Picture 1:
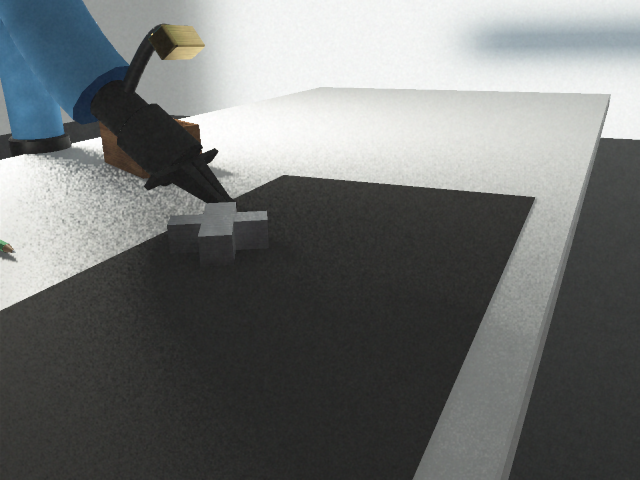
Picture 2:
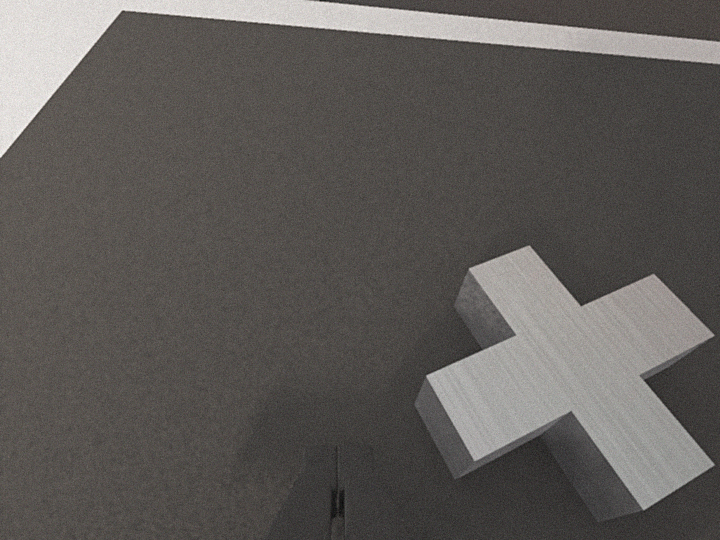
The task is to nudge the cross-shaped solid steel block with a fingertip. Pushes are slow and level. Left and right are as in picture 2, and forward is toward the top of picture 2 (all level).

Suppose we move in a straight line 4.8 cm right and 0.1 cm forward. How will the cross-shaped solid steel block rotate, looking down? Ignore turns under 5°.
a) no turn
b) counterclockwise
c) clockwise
b
